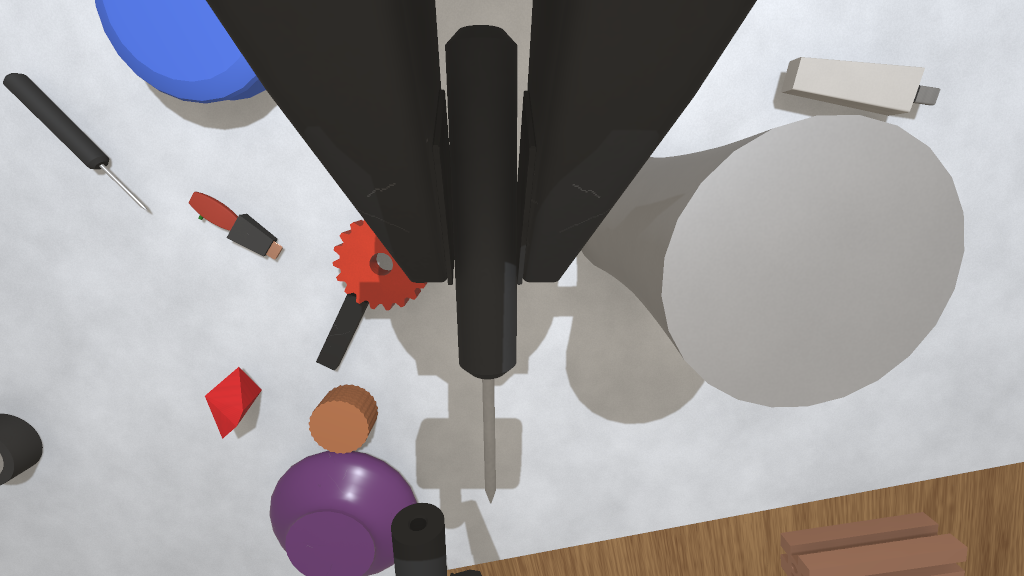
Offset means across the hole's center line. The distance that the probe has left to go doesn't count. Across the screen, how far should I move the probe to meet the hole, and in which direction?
15.5 mm to the left

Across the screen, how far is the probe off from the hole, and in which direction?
15.5 mm to the right

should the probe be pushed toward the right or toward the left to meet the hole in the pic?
toward the left
